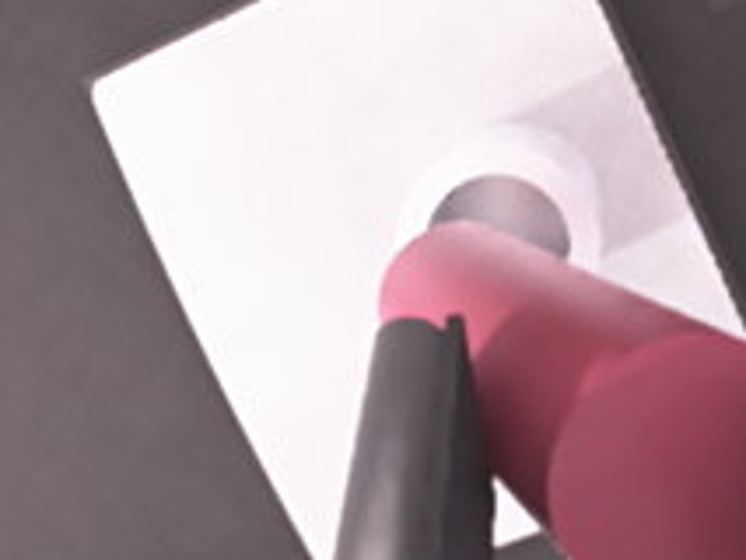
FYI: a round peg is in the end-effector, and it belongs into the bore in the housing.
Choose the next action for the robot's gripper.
Tilt the round peg's back end 21° to the left, pivoting on its leading end. Shift the round peg 0.0015 m to the right and 0.0013 m toward the top of the picture. Then slide it straight in.
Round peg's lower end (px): (460, 304)
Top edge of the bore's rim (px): (496, 173)
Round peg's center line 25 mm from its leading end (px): (517, 348)
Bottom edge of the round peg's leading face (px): (462, 386)
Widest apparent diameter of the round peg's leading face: 168 px
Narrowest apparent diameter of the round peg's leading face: 160 px
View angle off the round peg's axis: 18°
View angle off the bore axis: 12°
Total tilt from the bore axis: 21°
